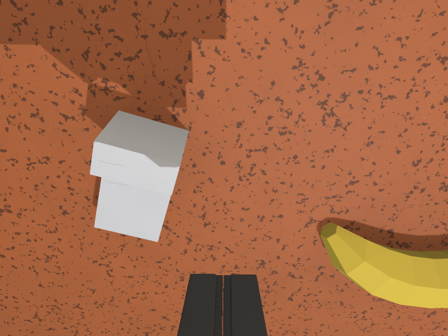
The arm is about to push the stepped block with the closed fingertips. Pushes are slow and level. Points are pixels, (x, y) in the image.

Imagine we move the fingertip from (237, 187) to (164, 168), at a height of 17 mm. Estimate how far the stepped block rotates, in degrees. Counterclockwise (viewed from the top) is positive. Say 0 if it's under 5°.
22
